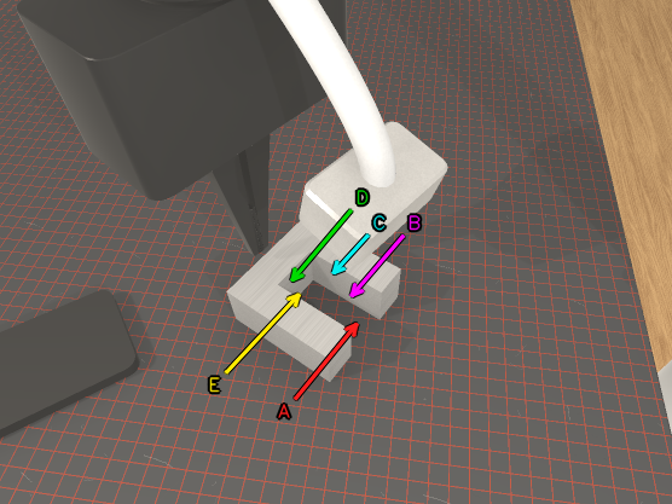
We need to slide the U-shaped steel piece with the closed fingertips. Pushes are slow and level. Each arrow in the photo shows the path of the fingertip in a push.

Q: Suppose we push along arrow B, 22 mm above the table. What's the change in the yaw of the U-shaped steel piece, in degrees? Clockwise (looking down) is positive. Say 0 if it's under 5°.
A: 24
